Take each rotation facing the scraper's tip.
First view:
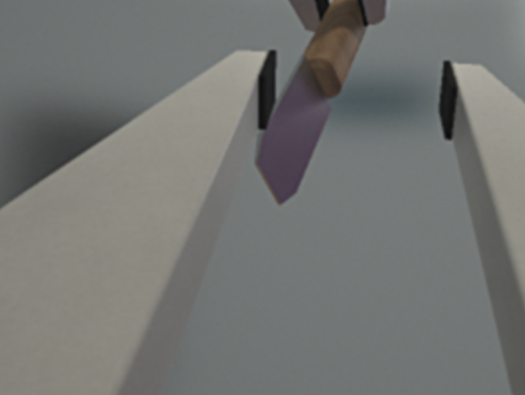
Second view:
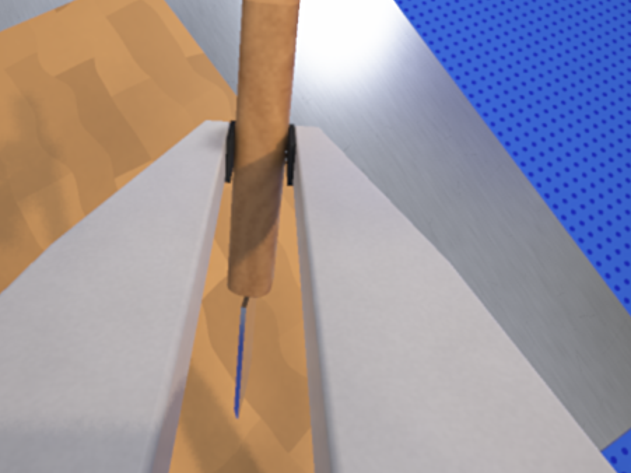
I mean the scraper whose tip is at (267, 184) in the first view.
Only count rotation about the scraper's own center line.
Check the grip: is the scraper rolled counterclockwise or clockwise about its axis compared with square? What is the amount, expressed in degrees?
counterclockwise, 9 deg
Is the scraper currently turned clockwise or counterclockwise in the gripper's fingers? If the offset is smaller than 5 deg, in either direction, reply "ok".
counterclockwise
